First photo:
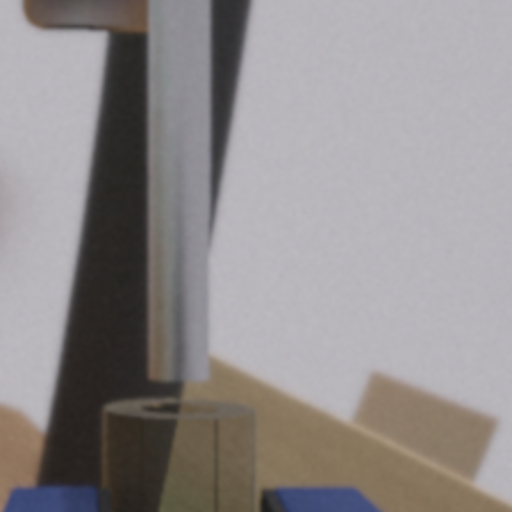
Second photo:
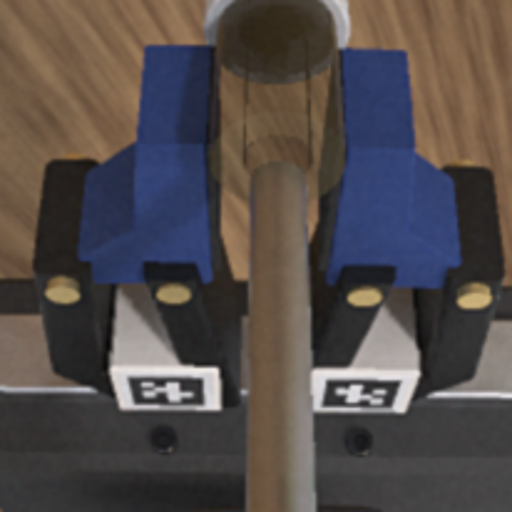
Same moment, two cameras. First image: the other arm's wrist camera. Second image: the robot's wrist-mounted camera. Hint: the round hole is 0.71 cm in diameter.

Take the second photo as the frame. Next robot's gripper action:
It's lined up and straight, so slide it straight in.
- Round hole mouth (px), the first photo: (179, 408)
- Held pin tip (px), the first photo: (179, 378)
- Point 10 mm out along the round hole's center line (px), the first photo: (179, 301)
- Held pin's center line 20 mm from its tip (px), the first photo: (179, 164)
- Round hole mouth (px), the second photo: (278, 161)
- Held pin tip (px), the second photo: (278, 180)
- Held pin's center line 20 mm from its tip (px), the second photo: (279, 341)
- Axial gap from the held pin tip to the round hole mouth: 3 mm
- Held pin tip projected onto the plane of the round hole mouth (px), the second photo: (278, 161)
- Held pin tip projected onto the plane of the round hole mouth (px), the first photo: (179, 408)
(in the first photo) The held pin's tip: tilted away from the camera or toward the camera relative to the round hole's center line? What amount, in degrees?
0°
